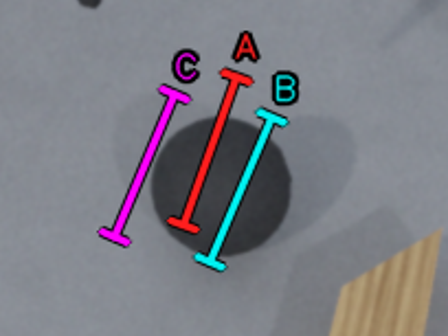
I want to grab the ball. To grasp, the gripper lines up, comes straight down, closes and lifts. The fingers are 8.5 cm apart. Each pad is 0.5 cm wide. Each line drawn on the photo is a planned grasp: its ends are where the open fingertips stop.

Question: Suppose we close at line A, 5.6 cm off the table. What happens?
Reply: It slips out of the fingers as they lift.
